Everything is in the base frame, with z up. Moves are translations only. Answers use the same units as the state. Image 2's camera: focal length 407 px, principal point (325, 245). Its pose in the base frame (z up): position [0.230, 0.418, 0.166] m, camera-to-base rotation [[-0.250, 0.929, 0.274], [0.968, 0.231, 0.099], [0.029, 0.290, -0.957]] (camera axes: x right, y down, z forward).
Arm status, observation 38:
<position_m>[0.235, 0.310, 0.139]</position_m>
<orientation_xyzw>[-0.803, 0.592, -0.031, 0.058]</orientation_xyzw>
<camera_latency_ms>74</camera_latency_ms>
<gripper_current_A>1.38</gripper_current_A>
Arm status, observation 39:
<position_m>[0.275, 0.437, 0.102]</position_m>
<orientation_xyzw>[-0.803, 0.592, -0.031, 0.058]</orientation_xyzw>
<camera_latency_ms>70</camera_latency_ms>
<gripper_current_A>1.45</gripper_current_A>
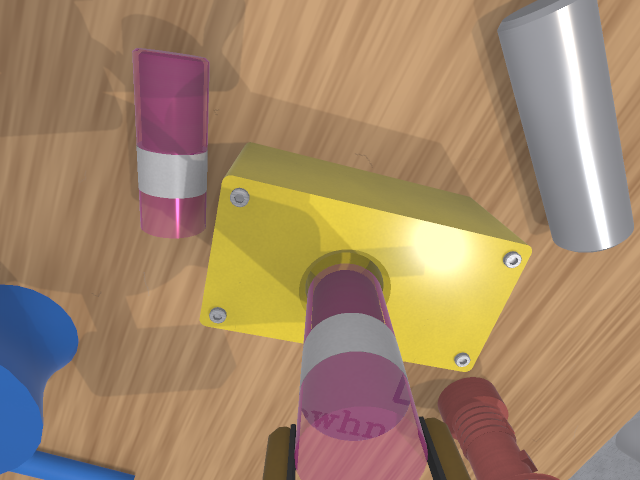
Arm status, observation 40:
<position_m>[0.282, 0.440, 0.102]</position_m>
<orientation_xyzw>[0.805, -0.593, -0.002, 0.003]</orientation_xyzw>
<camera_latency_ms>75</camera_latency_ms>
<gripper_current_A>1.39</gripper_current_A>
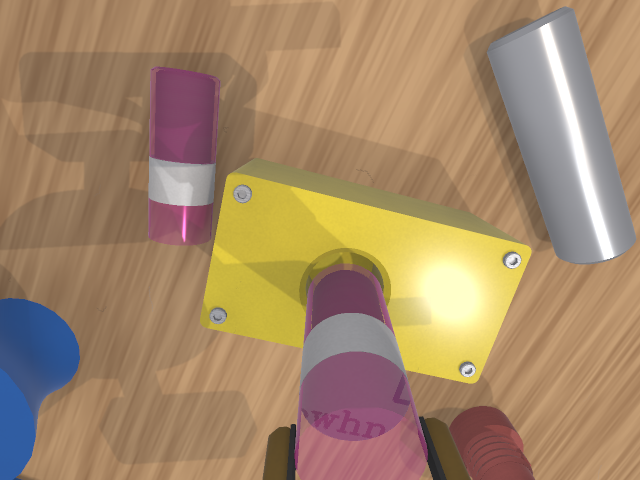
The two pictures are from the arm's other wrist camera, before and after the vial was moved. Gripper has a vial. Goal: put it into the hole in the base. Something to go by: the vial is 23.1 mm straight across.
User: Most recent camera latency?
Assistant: 75 ms
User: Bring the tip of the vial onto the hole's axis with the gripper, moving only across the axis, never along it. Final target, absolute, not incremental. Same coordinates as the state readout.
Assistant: [0.281, 0.440, 0.102]
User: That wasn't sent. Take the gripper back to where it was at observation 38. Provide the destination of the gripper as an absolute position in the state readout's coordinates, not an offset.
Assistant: [0.235, 0.310, 0.139]
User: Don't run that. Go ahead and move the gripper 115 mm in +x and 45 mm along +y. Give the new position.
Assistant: [0.397, 0.485, 0.102]
